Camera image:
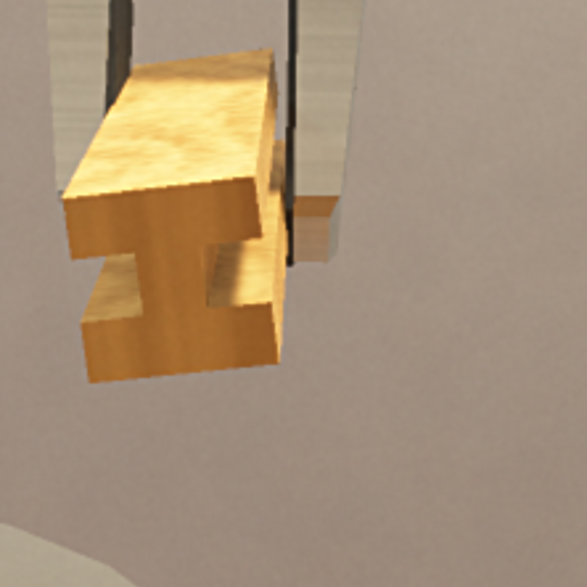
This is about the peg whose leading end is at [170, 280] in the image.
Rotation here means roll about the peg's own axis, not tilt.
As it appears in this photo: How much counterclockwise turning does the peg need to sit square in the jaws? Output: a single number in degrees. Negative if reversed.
-8
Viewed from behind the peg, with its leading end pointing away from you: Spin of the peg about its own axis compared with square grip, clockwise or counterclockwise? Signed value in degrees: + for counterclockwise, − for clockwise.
-8
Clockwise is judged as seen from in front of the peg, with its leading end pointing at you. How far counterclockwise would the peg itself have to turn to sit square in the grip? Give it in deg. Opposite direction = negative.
-8
